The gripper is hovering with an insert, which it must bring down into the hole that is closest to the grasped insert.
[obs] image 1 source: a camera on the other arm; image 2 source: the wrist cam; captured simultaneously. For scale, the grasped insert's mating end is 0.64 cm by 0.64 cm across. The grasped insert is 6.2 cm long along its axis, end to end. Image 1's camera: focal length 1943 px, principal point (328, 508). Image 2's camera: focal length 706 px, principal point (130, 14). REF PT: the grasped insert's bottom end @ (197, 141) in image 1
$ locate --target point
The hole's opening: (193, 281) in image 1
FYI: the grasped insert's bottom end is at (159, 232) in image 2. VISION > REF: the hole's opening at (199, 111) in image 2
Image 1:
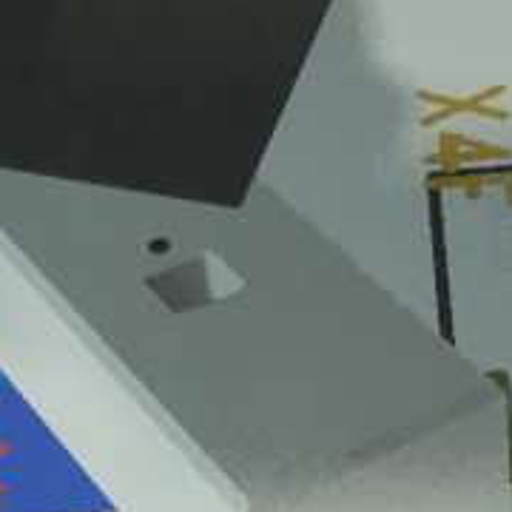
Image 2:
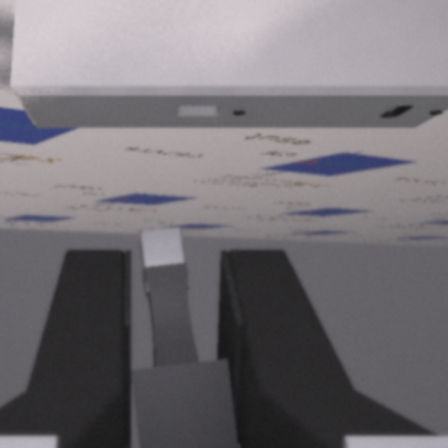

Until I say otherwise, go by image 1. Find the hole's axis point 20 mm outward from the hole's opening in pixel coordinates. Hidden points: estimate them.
(160, 92)

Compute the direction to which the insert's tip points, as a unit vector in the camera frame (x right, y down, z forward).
[0.23, 0.71, 0.66]

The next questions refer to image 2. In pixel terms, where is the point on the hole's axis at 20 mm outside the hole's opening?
(203, 240)

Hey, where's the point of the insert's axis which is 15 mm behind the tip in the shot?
(172, 340)

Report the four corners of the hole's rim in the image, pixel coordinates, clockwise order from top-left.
(179, 106), (222, 106), (217, 116), (177, 116)

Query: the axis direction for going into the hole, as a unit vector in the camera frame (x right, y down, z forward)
[0.00, -0.93, 0.36]

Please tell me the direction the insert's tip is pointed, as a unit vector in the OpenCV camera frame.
[-0.10, -0.88, 0.46]

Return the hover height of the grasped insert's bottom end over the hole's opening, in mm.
19 mm

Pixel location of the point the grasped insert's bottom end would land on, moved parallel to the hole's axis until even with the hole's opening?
(157, 110)

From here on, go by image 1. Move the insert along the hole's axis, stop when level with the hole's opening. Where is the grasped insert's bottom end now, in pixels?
(226, 320)

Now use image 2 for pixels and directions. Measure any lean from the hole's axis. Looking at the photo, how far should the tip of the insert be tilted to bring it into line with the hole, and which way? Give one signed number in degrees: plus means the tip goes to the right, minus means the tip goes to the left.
6°

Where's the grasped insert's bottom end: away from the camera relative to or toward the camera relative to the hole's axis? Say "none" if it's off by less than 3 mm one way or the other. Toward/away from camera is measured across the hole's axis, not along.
none

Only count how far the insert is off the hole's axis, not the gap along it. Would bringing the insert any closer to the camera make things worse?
Yes

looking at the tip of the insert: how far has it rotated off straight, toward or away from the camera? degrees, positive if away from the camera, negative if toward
+6°
